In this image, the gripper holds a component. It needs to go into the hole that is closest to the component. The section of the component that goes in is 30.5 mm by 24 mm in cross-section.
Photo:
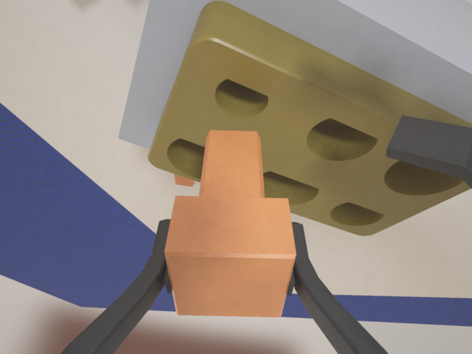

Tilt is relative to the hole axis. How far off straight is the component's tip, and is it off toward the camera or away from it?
15°, away from the camera
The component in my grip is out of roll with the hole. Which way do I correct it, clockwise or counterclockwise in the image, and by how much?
Clockwise, by 23°.
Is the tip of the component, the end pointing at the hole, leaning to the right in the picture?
No
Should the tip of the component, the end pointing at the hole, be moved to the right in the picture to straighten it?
Yes
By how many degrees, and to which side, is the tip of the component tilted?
5° to the left
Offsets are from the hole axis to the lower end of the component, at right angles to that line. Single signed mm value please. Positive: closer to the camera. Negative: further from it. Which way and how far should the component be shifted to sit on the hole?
9.1
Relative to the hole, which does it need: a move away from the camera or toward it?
toward
